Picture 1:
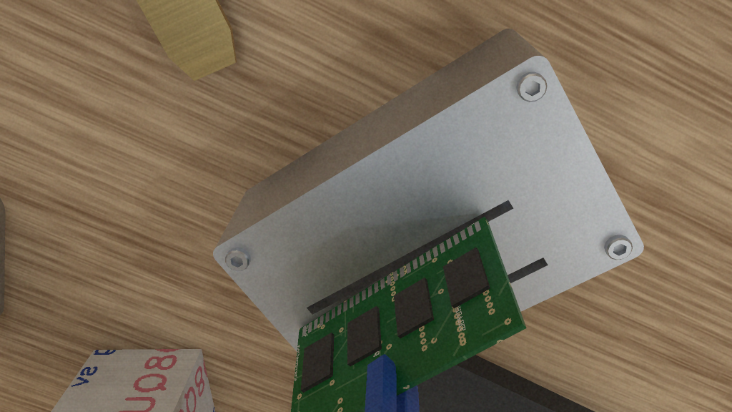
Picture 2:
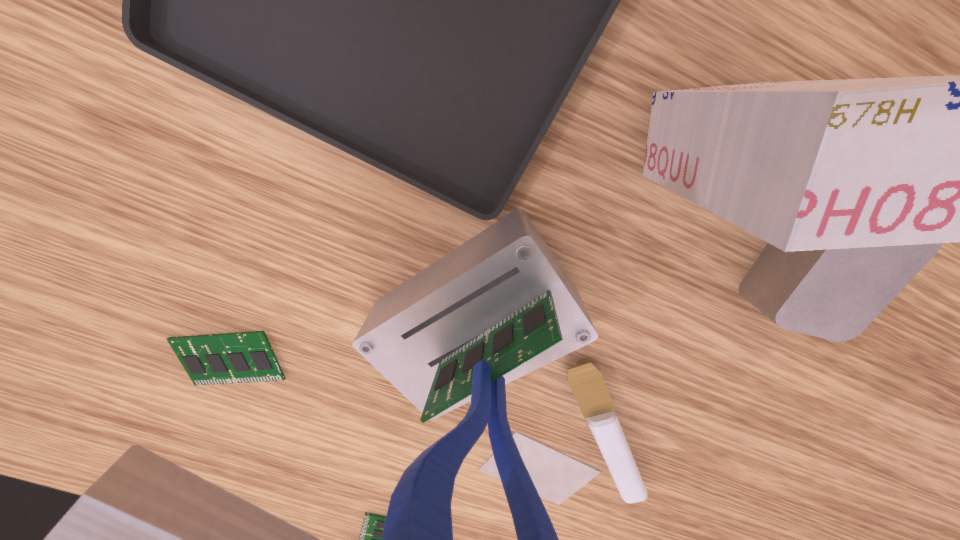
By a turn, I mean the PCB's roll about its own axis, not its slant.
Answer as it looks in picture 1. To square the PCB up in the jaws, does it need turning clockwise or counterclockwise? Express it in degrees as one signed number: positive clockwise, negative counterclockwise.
-5

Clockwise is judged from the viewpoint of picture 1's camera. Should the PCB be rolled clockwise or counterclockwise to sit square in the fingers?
Counterclockwise

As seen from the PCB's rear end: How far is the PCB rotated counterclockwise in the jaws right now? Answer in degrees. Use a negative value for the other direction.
-5

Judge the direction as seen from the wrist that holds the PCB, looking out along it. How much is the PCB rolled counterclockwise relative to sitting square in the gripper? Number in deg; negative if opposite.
-5

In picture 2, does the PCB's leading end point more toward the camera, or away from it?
Away
